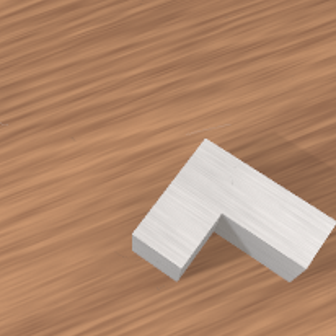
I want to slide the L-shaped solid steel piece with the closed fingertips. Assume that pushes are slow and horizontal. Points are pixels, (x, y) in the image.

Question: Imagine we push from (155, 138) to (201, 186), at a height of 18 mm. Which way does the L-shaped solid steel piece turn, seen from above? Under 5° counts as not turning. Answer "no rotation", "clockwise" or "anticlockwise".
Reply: no rotation
